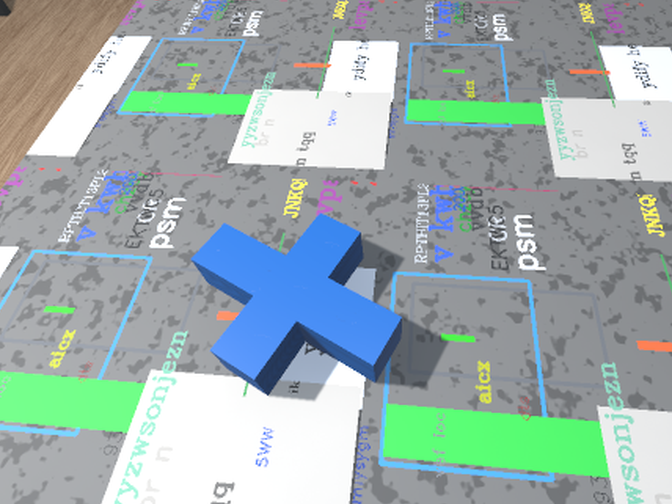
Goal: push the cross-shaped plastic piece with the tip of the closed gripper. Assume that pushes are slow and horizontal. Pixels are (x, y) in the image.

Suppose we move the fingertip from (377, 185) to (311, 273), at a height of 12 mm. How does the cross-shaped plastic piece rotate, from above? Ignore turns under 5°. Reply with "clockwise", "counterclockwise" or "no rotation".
no rotation
